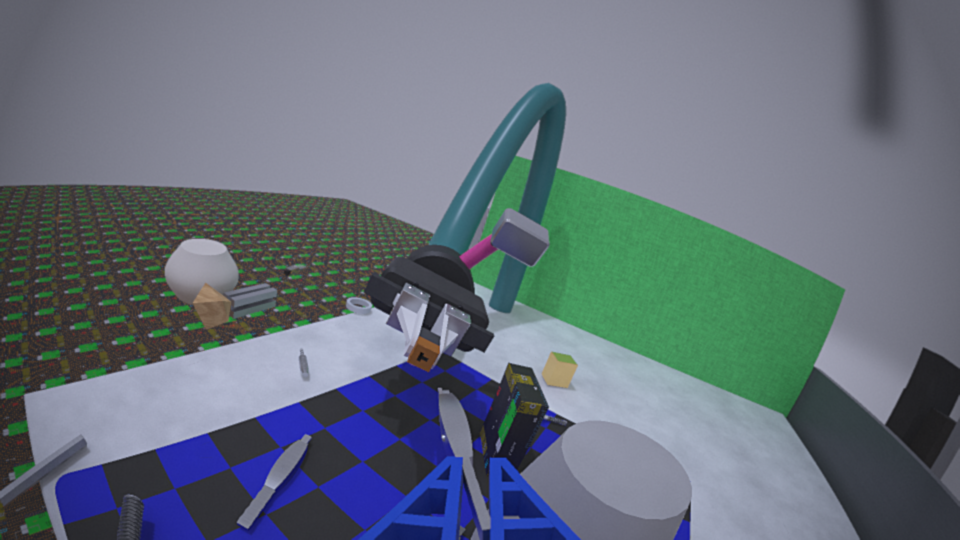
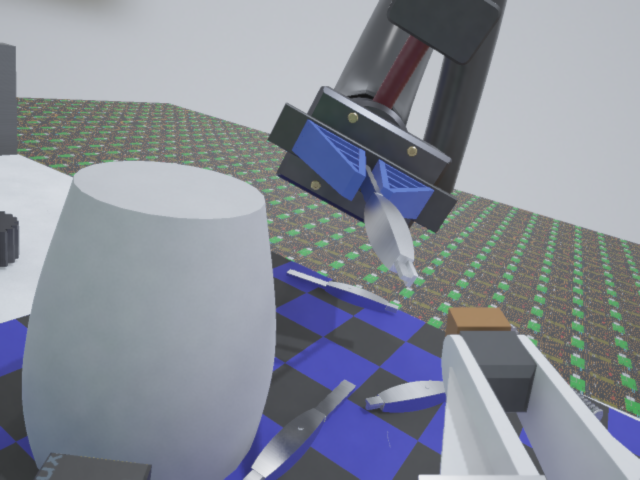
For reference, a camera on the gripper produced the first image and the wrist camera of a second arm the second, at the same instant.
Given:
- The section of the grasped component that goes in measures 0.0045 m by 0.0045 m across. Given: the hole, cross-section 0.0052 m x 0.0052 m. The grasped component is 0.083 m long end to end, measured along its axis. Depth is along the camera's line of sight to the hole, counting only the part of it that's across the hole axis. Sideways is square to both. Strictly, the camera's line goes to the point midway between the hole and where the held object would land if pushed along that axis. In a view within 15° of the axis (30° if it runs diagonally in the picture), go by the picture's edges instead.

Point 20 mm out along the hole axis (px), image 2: (449, 288)
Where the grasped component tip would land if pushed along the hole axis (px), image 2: (424, 325)
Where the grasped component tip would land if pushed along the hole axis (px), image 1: (444, 367)
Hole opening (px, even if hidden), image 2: (470, 327)
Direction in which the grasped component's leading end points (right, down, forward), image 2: [0.09, 0.51, -0.86]
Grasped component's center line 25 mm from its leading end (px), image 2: (389, 236)
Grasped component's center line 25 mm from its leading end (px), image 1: (451, 421)
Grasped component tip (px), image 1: (443, 392)
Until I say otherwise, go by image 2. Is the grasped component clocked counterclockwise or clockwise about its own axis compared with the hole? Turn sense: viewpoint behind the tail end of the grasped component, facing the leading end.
Counterclockwise
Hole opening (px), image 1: (423, 358)
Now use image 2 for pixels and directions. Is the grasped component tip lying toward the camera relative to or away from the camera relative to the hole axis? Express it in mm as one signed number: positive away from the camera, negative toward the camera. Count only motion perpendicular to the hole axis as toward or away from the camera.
-5.3
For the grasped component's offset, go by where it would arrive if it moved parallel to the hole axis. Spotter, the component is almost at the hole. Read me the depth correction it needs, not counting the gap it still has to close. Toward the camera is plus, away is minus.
-5.3 mm
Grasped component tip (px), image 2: (407, 279)
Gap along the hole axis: 24.2 mm
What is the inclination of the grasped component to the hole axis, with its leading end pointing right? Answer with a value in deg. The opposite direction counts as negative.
+1
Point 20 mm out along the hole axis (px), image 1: (420, 377)
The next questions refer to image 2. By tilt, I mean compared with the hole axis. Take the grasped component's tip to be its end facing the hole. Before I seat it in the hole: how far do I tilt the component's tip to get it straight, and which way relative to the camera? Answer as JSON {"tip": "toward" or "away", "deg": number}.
{"tip": "toward", "deg": 9}
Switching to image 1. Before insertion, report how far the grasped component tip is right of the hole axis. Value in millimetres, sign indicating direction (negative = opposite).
+10.7
